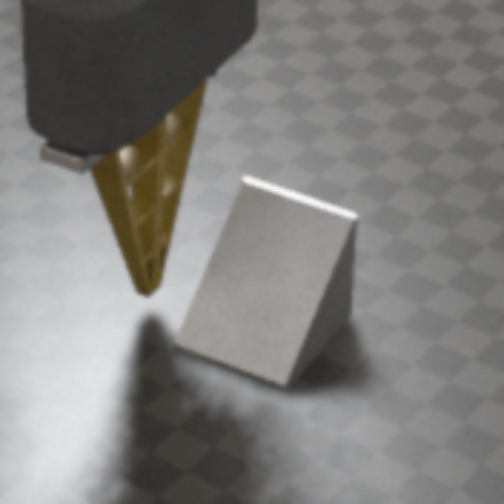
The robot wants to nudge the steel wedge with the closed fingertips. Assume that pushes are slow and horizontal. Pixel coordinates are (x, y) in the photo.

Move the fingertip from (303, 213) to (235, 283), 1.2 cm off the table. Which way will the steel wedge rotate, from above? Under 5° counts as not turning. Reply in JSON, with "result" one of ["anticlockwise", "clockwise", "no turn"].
{"result": "anticlockwise"}
